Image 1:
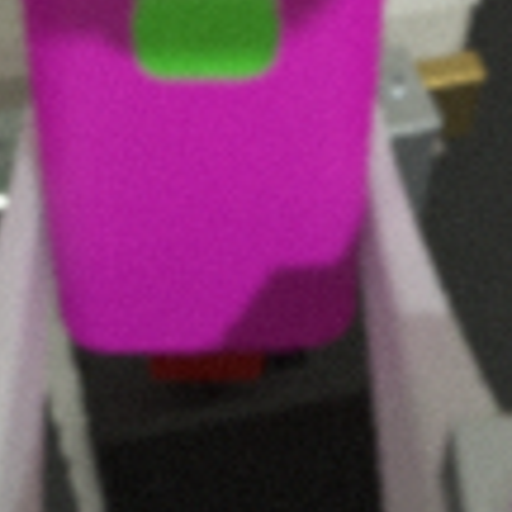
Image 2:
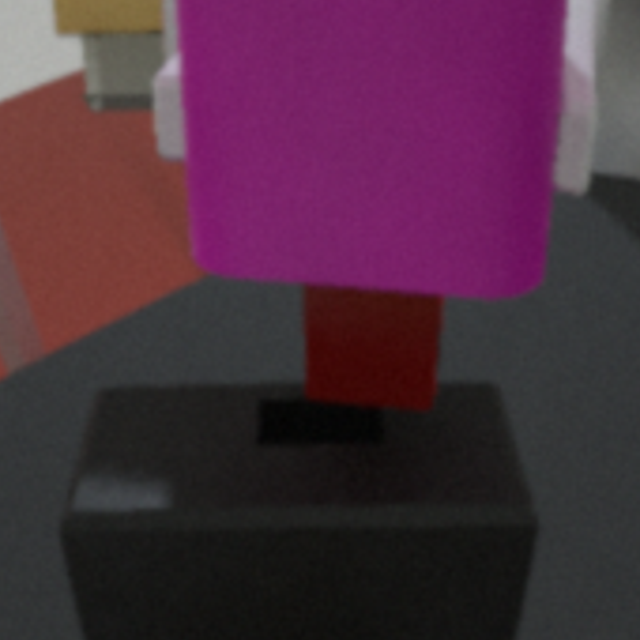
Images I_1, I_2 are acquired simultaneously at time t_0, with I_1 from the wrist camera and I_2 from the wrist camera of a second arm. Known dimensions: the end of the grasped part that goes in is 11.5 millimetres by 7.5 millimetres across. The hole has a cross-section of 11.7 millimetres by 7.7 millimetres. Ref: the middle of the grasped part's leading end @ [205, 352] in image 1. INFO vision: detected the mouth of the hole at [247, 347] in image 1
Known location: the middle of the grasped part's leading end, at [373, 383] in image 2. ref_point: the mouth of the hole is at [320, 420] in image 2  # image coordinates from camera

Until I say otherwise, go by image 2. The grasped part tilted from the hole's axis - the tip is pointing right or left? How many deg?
1° right
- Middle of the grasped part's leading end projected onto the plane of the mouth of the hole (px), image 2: [372, 409]

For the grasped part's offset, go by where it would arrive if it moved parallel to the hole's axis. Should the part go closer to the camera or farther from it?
Closer
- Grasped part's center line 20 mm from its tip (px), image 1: [204, 225]
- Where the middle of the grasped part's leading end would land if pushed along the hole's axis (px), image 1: [206, 368]

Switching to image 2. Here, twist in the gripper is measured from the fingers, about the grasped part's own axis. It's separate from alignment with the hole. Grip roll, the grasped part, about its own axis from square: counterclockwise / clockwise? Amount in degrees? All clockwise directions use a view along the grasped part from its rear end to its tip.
0°
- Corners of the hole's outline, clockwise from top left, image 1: [187, 330], [289, 310], [308, 364], [203, 385]
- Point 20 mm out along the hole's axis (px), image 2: [320, 223]
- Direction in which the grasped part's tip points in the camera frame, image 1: [0.00, 0.77, 0.64]
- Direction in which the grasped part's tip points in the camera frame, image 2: [0.02, 0.72, 0.69]
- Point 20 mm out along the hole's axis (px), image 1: [248, 225]

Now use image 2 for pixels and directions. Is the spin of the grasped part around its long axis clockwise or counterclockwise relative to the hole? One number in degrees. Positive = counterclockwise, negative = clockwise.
-12
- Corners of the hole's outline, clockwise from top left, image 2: [258, 398], [379, 397], [386, 444], [256, 445]
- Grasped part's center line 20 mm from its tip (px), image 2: [378, 183]
